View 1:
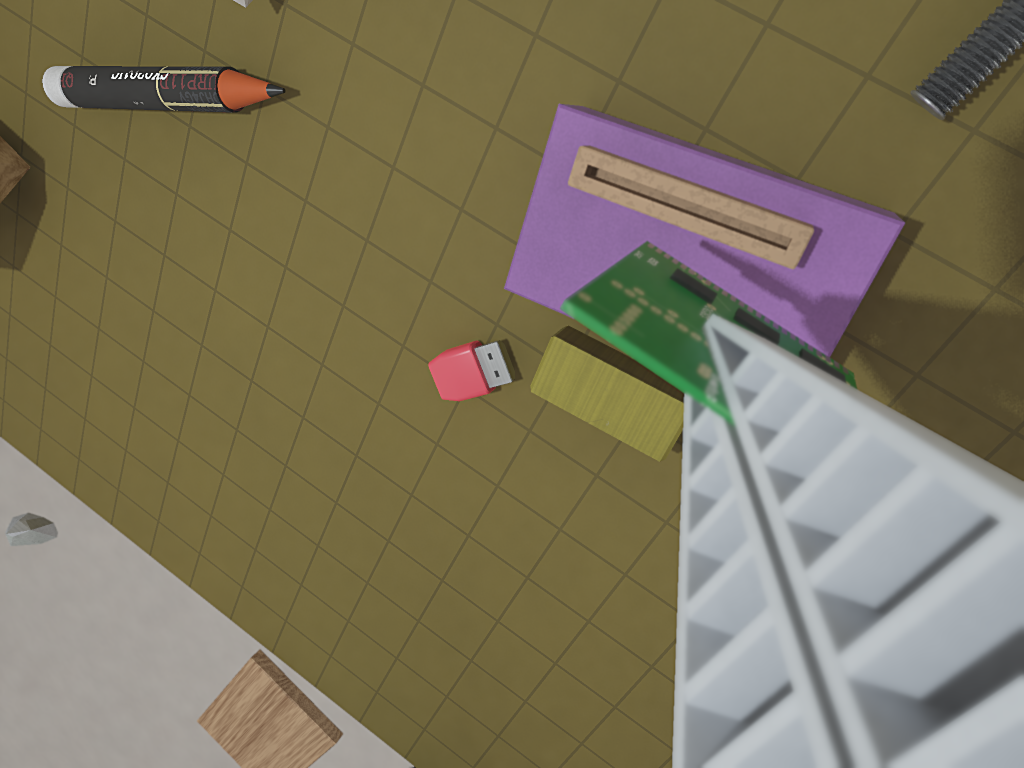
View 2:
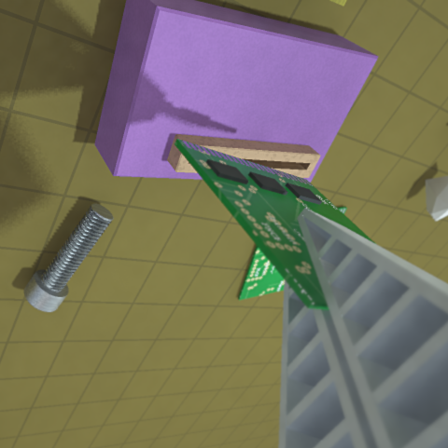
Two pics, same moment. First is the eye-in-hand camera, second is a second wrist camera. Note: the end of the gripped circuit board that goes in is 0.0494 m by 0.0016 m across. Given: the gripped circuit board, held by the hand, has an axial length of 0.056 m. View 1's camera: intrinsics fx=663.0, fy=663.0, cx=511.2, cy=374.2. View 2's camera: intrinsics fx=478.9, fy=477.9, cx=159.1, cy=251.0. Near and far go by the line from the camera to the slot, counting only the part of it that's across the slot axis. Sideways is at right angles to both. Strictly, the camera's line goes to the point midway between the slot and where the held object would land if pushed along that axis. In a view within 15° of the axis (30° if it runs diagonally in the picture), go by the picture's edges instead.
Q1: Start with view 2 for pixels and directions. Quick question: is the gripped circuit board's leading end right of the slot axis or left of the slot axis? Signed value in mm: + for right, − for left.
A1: -1.3
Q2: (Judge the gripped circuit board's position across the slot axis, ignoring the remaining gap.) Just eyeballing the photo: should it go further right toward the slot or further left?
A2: It should go further right.
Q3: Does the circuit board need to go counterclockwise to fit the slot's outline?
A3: Yes
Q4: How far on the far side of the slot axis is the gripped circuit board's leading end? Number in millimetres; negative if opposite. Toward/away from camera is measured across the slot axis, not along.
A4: -24.9
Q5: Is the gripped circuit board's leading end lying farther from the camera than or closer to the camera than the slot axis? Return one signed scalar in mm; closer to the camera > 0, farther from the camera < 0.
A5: 24.9
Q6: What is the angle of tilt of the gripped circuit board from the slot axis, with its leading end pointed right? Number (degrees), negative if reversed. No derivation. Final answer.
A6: 0
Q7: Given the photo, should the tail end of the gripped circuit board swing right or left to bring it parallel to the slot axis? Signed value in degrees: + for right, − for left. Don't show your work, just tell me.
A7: 0
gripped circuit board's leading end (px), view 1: (745, 307)
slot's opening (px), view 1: (683, 205)
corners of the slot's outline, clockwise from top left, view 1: (587, 164), (792, 238), (786, 250), (583, 175)
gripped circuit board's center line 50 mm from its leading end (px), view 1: (718, 390)
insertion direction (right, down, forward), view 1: [0.38, -0.32, 0.87]
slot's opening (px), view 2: (253, 163)
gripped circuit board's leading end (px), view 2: (246, 163)
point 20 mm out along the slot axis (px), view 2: (286, 196)
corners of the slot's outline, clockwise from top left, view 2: (191, 155), (310, 163), (306, 170), (188, 163)
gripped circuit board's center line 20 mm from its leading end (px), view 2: (287, 205)
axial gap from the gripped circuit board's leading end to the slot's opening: 21.5 mm
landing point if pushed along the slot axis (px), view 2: (211, 126)
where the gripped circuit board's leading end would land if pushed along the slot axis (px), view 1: (752, 286)
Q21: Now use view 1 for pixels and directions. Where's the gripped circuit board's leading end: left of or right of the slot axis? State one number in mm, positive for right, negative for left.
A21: 17.5
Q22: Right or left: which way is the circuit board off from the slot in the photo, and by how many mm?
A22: Right, 17.5 mm
